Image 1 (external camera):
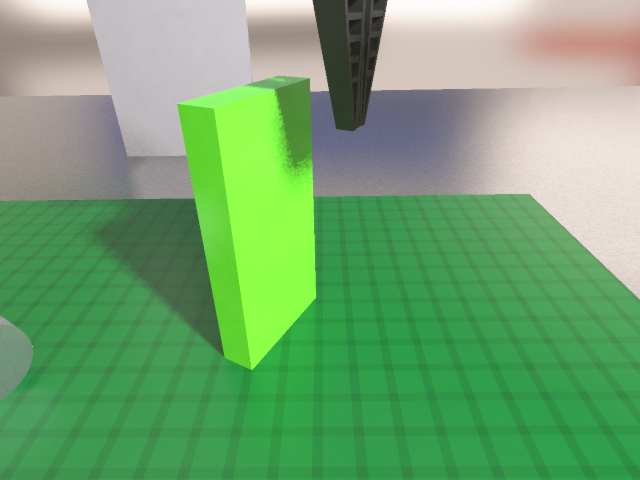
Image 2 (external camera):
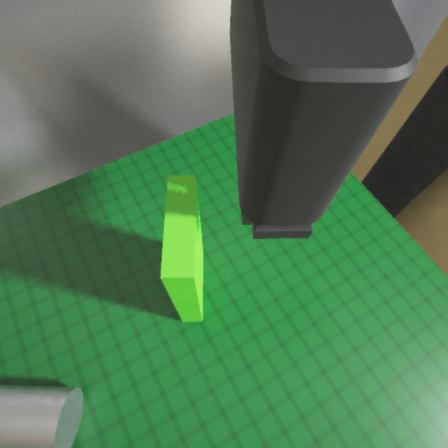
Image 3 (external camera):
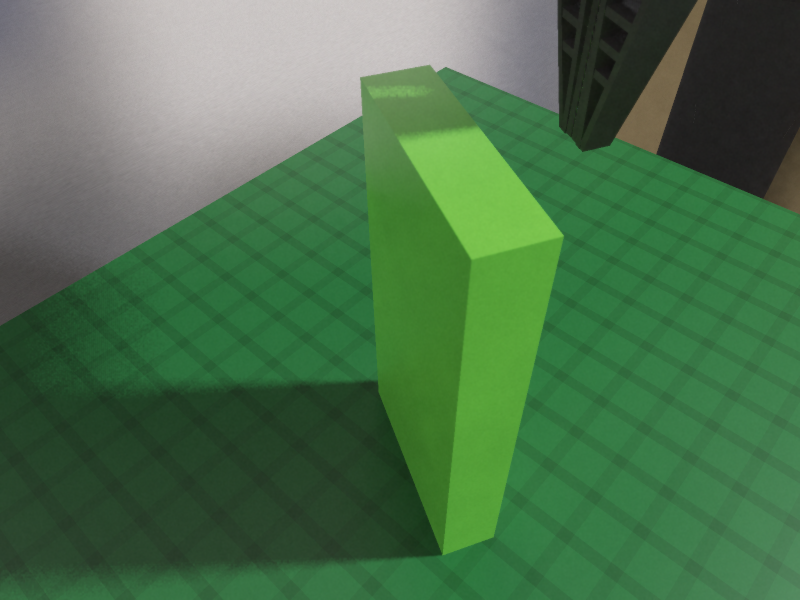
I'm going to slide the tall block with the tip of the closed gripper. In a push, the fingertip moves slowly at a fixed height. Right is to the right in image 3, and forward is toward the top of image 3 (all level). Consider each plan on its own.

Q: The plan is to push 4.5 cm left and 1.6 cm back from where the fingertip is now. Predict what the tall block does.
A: It starts to tip over.

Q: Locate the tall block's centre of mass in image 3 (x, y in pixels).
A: [437, 343]

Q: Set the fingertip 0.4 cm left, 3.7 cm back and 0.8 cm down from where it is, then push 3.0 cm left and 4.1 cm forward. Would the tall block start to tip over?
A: Yes.

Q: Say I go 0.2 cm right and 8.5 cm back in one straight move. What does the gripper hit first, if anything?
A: Nothing

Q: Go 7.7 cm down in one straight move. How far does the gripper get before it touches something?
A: All the way
